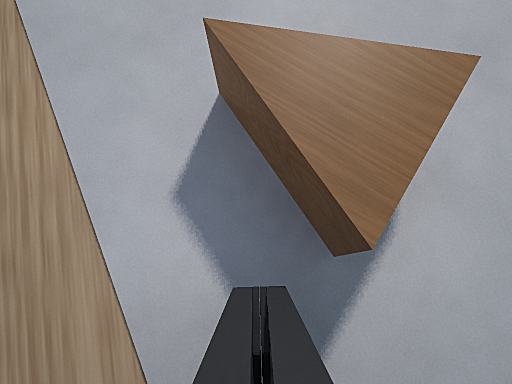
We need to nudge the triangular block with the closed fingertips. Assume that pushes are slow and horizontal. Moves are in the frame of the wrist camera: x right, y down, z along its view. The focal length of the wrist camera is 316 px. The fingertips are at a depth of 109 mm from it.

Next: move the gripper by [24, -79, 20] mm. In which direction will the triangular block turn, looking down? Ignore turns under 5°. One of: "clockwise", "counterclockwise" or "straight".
clockwise
